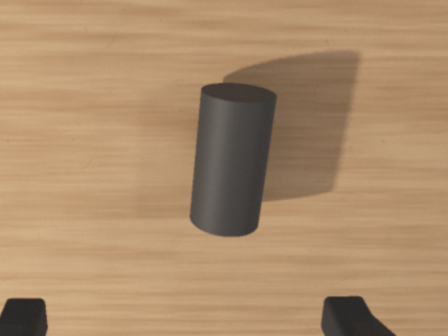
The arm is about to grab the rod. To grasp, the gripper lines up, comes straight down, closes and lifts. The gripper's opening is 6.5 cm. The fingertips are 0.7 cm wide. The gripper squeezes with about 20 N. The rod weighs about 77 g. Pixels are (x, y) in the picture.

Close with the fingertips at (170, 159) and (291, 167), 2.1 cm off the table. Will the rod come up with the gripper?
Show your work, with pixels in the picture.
Way in: clear.
The fingers overlap it by 1.8 cm from their tips.
Width at the pads: 3.7 cm
Once gripped, the pads press on it about 5° from head-on.
Weight: about 77 g
Center of mass: (230, 158), 0.2 cm horizontally from the middle of where it's gripped
The pads can hold that.
Answer: Yes
